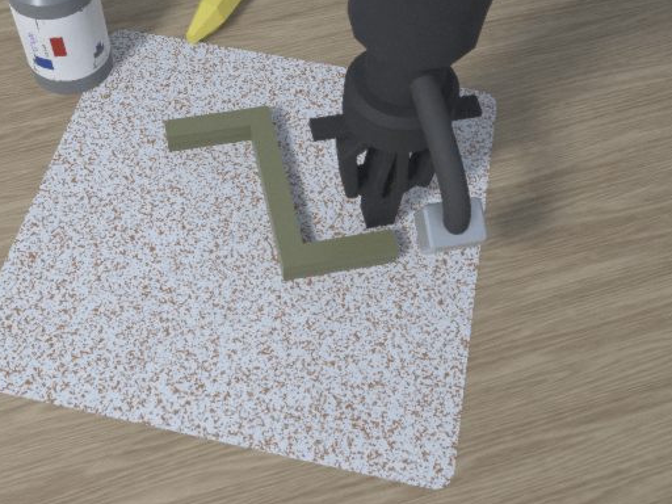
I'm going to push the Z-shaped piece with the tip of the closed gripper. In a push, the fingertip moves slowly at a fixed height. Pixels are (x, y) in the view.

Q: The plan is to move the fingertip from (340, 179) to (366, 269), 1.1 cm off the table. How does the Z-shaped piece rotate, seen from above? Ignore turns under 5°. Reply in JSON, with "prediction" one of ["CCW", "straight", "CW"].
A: {"prediction": "CW"}

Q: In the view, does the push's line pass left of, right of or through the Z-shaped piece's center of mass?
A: Right of it

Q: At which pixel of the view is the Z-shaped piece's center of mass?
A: (275, 188)

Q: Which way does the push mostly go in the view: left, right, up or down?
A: down
